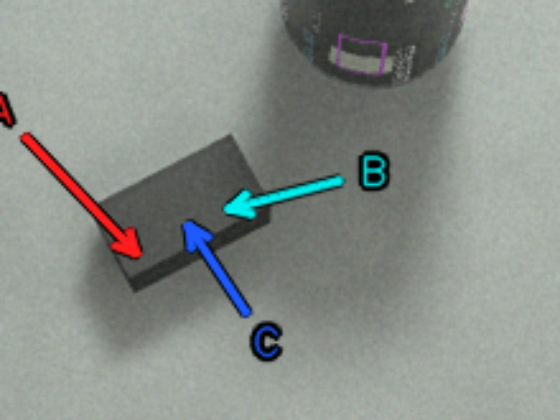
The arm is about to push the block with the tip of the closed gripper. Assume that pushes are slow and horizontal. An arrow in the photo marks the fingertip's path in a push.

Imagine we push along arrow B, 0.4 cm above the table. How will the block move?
It slides along with almost no turn.
